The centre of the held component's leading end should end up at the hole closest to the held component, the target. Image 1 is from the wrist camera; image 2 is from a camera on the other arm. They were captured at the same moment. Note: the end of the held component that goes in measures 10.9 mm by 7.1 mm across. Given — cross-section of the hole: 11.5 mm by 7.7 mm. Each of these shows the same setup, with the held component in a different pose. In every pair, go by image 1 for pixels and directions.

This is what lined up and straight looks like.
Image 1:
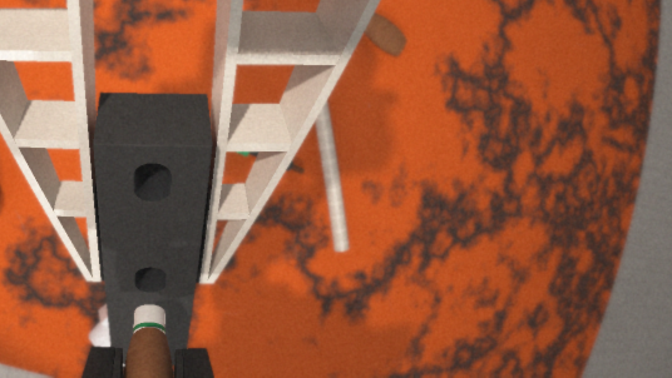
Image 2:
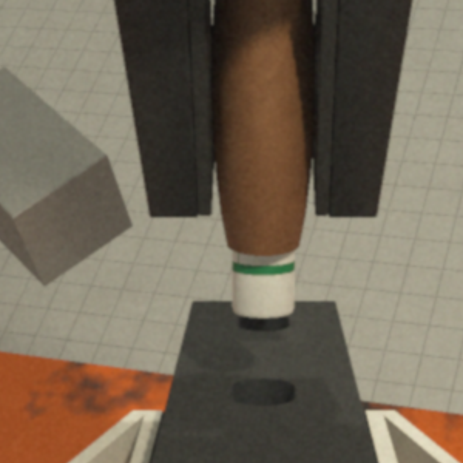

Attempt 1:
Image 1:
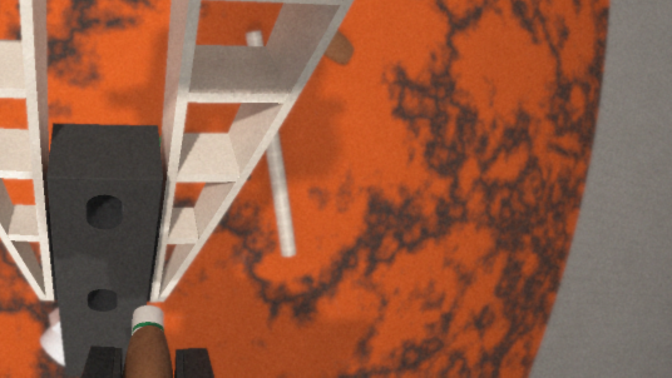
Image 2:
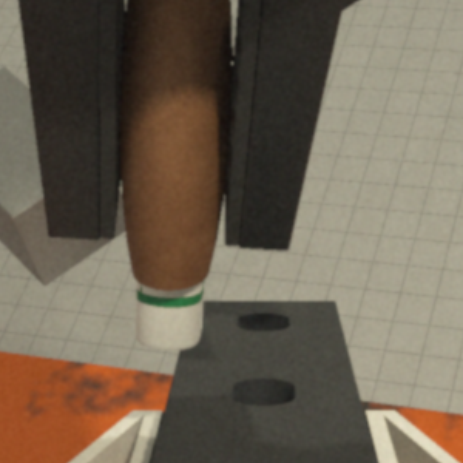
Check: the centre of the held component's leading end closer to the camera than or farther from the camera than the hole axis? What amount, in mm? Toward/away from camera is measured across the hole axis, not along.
closer, 5.9 mm
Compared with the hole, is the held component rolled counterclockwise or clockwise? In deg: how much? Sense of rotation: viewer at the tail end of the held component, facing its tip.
clockwise, 1°

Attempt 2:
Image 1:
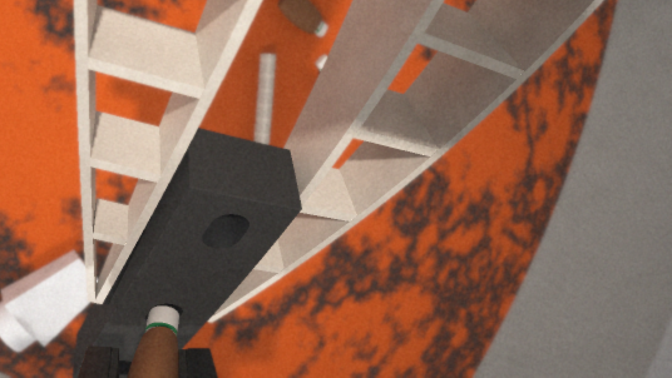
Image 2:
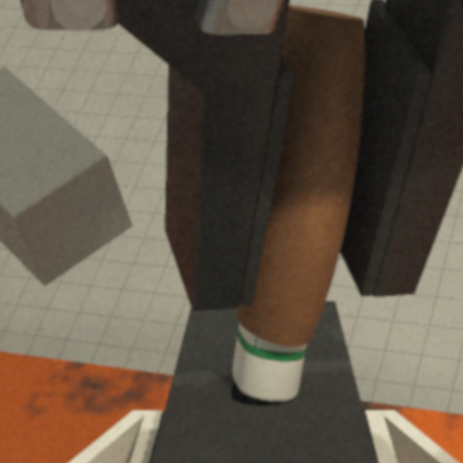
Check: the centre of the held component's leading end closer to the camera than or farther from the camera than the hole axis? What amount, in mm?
0.0 mm
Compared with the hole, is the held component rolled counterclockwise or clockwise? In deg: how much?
counterclockwise, 12°

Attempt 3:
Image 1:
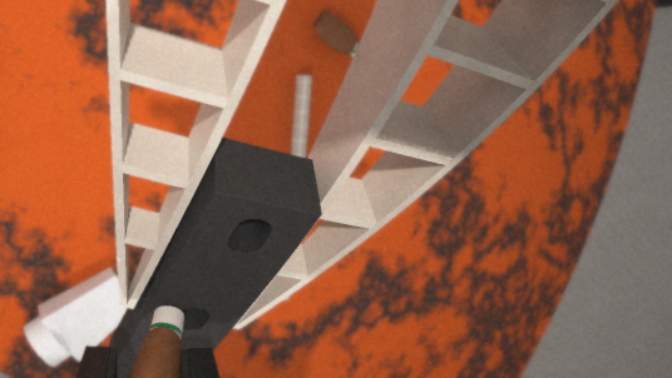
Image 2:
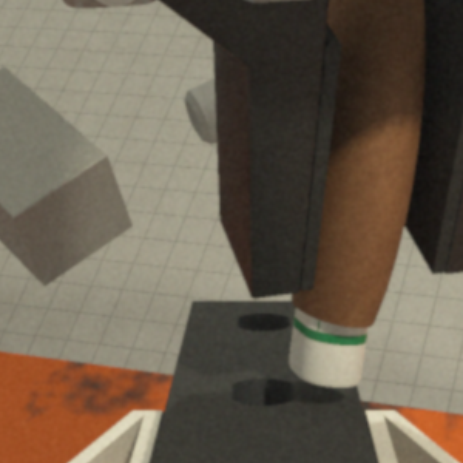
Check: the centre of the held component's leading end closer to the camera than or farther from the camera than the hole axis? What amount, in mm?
closer, 6.0 mm
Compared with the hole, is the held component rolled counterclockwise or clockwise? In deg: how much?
counterclockwise, 15°

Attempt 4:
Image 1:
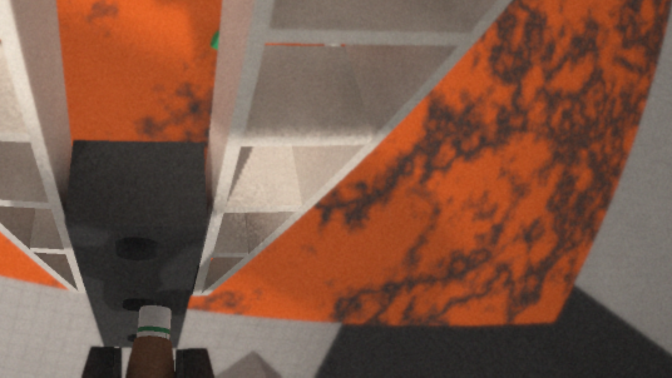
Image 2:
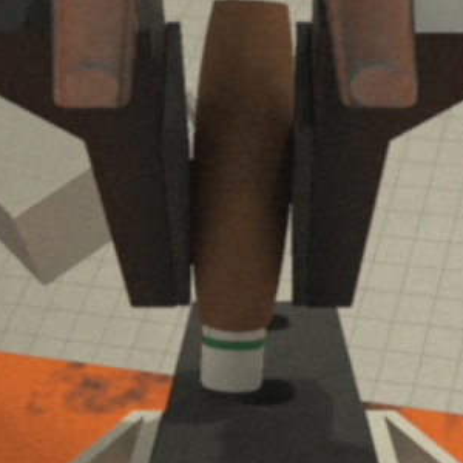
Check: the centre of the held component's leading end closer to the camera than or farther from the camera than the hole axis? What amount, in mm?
0.0 mm
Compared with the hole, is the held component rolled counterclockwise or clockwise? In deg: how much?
0°

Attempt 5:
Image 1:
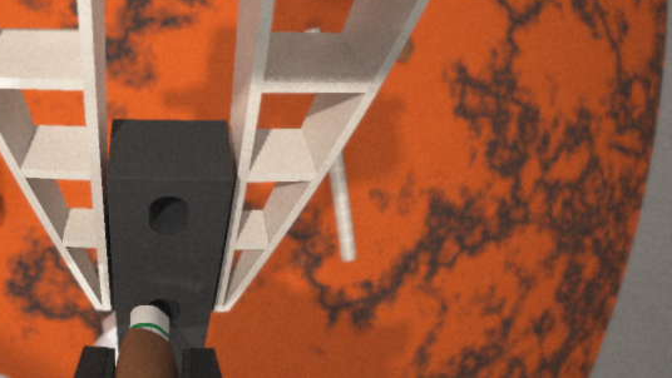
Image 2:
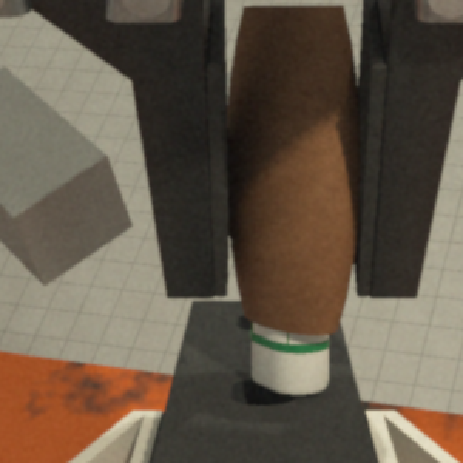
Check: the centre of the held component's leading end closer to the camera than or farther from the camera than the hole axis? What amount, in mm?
farther, 0.7 mm
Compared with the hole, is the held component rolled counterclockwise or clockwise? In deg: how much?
counterclockwise, 31°
